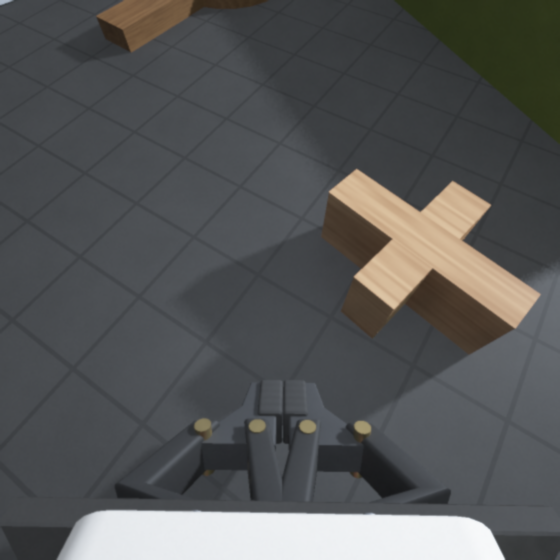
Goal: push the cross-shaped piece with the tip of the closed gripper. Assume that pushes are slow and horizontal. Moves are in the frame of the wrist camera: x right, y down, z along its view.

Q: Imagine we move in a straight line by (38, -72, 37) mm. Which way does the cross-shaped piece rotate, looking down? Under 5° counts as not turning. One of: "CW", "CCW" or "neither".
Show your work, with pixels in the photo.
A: The push goes from (282, 394) to (367, 205).
In the photo, it goes mostly up.
The center of mass is at (412, 260).
The push's line passes left of the center of mass.
Pushing up, left of the center of mass, turns it clockwise.
Answer: CW
